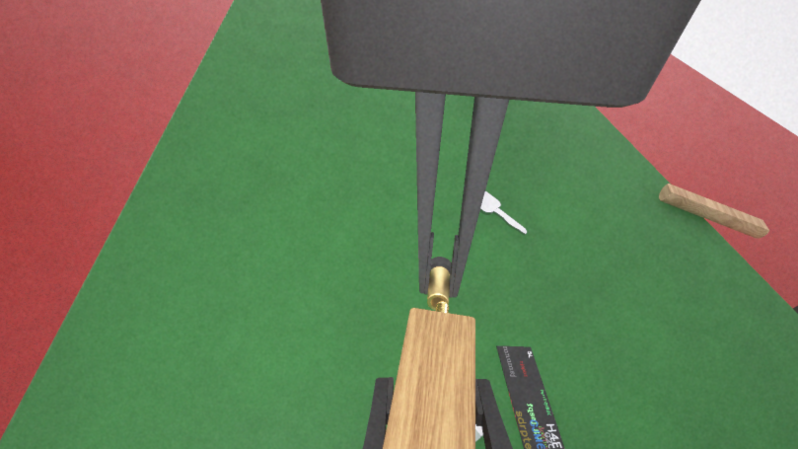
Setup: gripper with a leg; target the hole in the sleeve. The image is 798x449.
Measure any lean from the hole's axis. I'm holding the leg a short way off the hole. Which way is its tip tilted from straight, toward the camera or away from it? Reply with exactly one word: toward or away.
away
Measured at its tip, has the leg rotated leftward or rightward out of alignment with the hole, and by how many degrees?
Rightward, 2°
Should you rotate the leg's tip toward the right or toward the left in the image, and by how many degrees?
Toward the left, 2°
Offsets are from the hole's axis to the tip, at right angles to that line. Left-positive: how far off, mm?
-2.3 mm
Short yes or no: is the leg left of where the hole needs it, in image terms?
No
